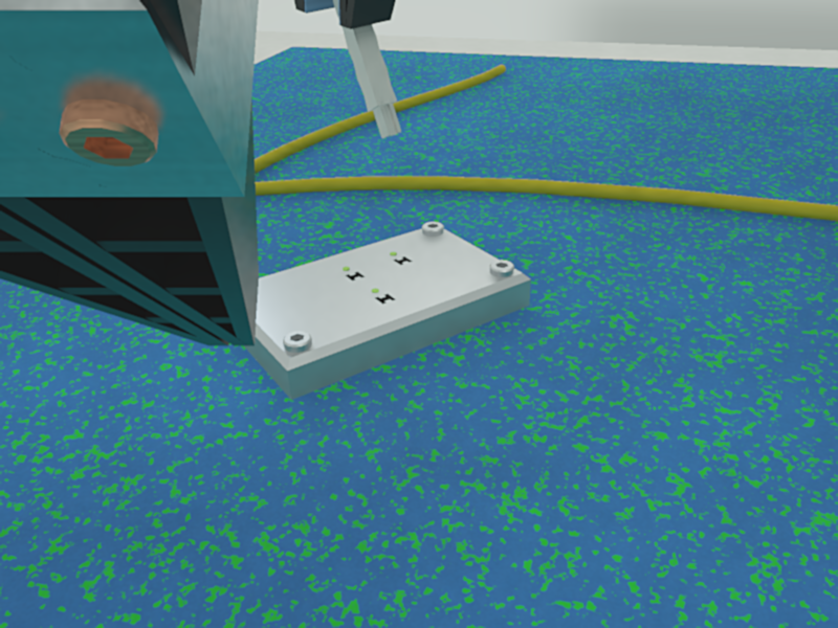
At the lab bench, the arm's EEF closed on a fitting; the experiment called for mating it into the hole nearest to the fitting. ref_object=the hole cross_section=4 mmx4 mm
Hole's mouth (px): [402, 260]
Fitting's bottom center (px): [391, 135]
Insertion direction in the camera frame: [0.02, 0.86, 0.51]
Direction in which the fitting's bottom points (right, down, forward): [0.31, 0.94, 0.13]
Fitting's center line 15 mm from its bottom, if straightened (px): [389, 73]
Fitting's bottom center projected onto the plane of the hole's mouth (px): [397, 259]
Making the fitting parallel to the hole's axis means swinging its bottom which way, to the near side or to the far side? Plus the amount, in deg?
23.4 deg to the far side
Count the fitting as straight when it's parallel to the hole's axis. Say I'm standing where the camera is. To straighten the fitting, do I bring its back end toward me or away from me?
Toward
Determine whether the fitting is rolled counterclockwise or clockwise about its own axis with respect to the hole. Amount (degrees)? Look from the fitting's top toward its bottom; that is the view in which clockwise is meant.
Can't tell exactly from this view: probably between 7.0 deg clockwise and 26.0 deg counterclockwise. A closer look or another angle would help.
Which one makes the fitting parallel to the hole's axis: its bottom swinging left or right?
Left
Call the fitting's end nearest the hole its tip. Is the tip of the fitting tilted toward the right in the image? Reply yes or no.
yes
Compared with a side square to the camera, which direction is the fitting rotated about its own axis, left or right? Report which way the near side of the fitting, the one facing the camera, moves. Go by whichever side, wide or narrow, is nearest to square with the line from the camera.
Right
